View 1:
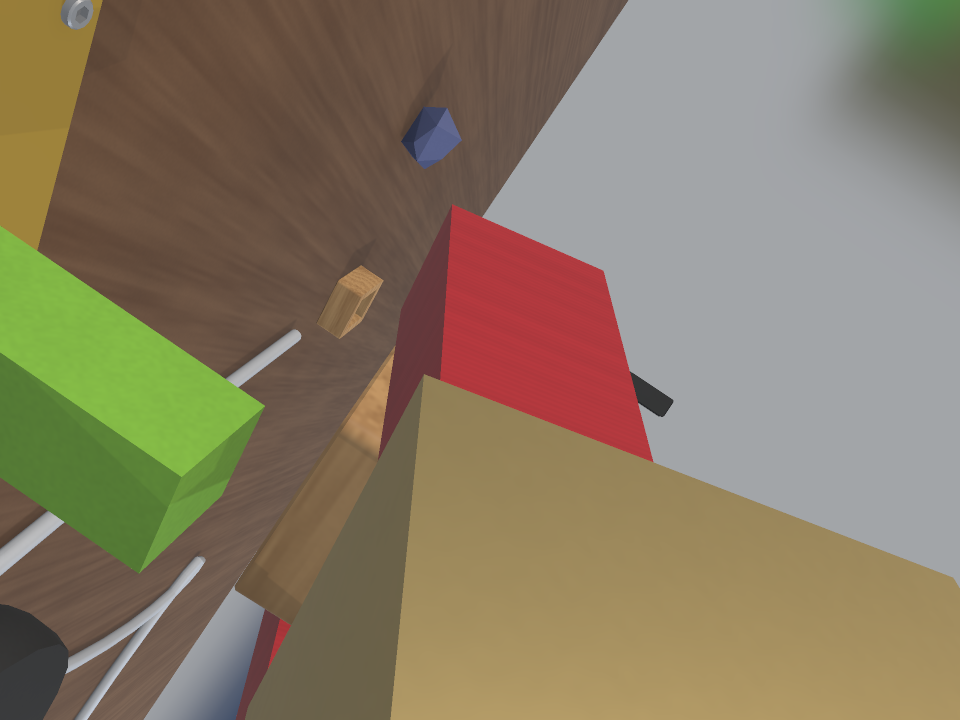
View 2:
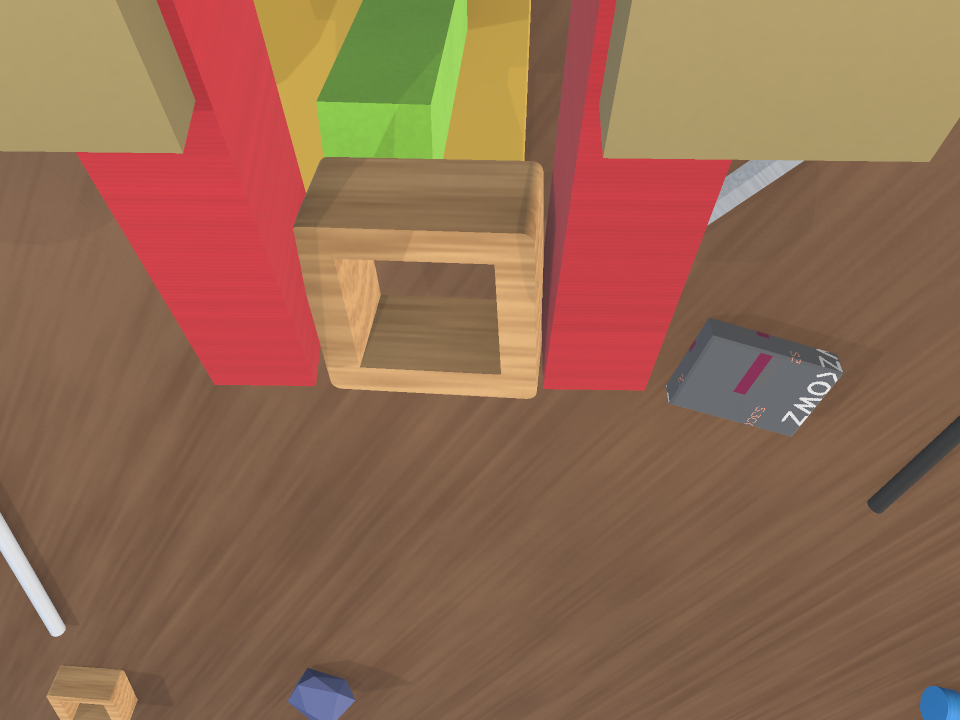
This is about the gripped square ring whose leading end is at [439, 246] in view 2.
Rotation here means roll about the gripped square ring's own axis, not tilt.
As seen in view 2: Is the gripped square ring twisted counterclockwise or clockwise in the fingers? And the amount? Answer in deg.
counterclockwise, 4°
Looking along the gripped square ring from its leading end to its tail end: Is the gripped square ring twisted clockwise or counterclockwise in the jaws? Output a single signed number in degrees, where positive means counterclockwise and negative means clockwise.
-4
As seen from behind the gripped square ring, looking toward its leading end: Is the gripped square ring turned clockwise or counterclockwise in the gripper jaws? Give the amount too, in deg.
counterclockwise, 4°
